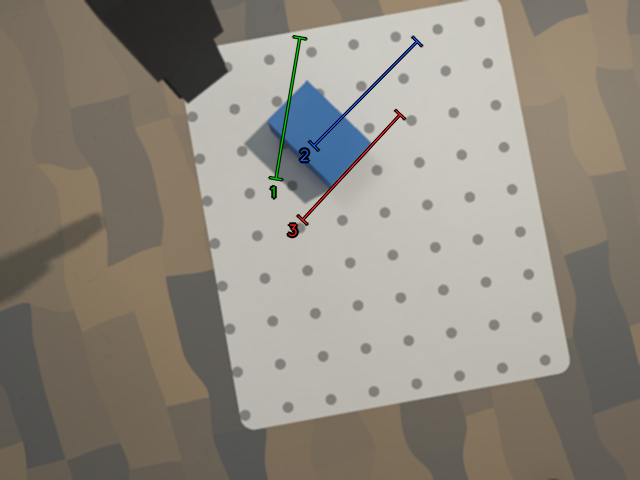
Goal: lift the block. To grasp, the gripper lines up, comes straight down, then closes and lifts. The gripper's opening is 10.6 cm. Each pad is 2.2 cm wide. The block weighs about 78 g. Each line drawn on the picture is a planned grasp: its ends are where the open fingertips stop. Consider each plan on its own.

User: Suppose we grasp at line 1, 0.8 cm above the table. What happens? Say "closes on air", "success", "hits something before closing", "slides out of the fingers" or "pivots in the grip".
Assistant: slides out of the fingers

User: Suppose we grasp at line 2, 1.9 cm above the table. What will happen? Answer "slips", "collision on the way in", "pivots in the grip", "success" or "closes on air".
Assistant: collision on the way in
